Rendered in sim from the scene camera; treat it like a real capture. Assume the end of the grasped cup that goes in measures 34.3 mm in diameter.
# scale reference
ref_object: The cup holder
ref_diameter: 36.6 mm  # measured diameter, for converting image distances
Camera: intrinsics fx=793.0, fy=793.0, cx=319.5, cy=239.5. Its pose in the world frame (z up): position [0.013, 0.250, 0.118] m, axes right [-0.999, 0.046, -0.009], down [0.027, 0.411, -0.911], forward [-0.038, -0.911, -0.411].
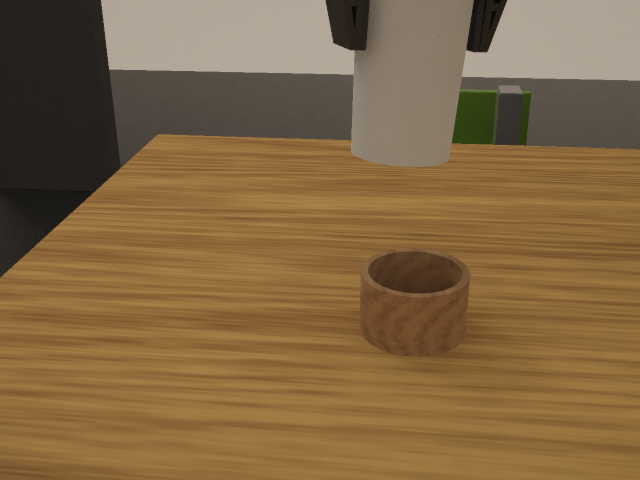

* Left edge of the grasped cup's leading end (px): (351, 149)
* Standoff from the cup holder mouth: 51.4 mm
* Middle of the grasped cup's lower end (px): (399, 153)
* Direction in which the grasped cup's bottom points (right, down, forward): [-0.06, 0.93, 0.35]
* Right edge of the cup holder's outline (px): (462, 273)
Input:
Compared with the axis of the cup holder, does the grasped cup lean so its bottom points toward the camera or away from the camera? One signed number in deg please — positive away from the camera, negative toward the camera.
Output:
-4
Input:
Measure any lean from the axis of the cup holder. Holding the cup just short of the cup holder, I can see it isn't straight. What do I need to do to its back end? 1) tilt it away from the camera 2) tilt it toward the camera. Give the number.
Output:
2
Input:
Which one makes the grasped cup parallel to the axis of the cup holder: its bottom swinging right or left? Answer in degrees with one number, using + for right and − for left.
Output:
3
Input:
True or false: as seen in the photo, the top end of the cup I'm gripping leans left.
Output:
False
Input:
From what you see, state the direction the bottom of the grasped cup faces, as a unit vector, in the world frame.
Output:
[0.07, 0.06, -1.00]
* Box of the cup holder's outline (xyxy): [368, 251, 462, 293]
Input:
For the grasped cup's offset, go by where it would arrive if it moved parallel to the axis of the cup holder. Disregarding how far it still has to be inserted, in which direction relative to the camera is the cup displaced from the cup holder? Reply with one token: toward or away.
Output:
toward
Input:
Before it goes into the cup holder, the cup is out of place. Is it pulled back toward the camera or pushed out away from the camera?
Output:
Pulled back
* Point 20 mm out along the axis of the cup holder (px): (417, 223)
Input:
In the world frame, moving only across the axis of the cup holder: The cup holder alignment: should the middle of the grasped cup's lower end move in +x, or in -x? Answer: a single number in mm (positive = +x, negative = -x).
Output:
-9.1
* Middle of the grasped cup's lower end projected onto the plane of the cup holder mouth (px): (395, 284)
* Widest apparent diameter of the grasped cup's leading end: 98 px
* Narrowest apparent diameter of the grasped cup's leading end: 24 px
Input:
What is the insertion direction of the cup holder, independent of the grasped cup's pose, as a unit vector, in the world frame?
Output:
[0.00, 0.00, -1.00]
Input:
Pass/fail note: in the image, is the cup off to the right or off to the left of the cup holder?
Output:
Off to the left
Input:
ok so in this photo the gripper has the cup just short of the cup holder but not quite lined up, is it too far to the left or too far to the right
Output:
too far to the left
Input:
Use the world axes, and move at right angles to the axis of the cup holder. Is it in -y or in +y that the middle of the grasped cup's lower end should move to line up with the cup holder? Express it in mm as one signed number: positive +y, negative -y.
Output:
-10.4
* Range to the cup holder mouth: 31.0 cm
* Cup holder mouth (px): (415, 271)
